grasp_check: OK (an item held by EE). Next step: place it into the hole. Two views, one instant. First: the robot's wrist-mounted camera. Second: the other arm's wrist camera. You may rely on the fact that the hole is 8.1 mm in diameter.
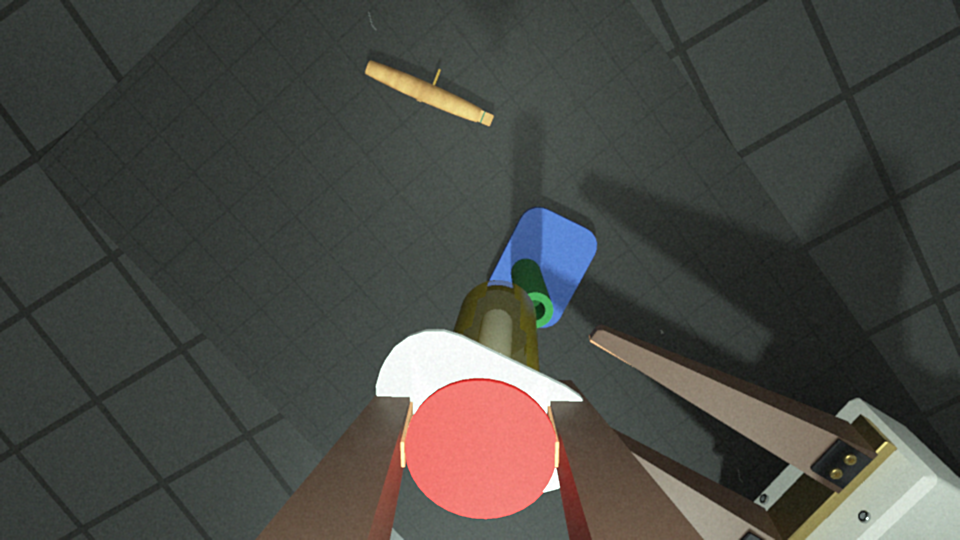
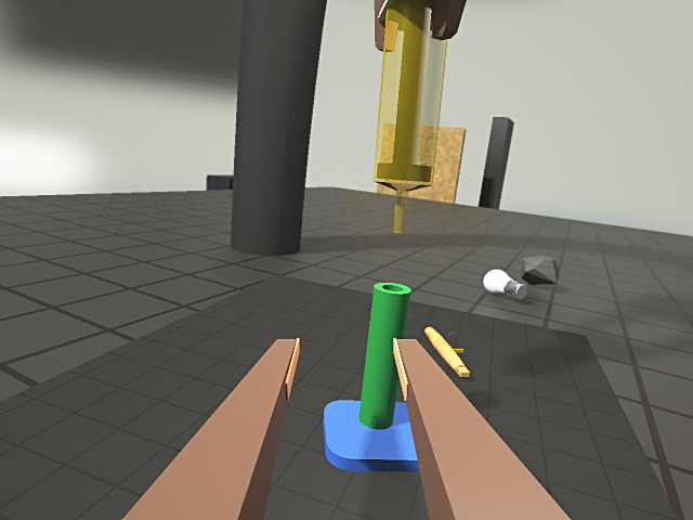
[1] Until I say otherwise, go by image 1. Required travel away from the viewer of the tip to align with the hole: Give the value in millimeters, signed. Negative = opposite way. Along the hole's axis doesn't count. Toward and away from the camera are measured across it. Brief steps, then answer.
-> Image 1: tip at (500, 298), hole at (534, 310)
Image 2: tip at (398, 232), hole at (392, 288)
Let g be the gap along the axis, d the offset away from image 1's camera, and s the offset to the right in image 1
s ≈ -11.7 mm
In image 1 it looks -6.7 mm out along the axis: 0.32 g + 0.95 d + 0.07 s = -6.7
In image 2 it looks 22.9 mm out along the axis: 0.96 g - 0.21 d - 0.18 s = 22.9
Solving: g = 18.9 mm, d = -12.6 mm
Answer: 12.6
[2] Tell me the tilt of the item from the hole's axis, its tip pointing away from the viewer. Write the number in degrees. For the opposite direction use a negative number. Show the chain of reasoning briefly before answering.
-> If it were straight, the item would be seen about 17° from end-on
It's seen about 17° from end-on
Its rear end leans 17 - 17 = 0°
Answer: 0
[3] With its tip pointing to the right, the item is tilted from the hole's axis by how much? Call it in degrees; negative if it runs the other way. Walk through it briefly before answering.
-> Tip at (500, 298)
50 mm back along its center line: (493, 352)
If it were straight, that would be at (503, 352)
The difference has a component of 10.2 px to the left
At about 3.74 px/mm, that's 10.2 / 3.74 = 2.7 mm
Its rear end leans asin(2.7 / 50) = 3° that way, so its tip points to the right
Answer: 3
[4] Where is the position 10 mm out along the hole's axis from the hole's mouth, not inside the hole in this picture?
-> (536, 318)
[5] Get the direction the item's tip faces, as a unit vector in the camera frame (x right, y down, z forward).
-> [0.07, -0.24, 0.97]
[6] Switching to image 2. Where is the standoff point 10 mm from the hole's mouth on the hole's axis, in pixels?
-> (395, 262)
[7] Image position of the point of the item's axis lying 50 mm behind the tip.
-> (409, 105)
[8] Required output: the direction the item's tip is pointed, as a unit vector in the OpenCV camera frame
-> [-0.07, 0.98, 0.18]
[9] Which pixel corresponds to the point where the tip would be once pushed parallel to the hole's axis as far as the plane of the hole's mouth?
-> (392, 276)
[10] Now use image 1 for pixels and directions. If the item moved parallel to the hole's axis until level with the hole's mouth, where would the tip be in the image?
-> (499, 284)
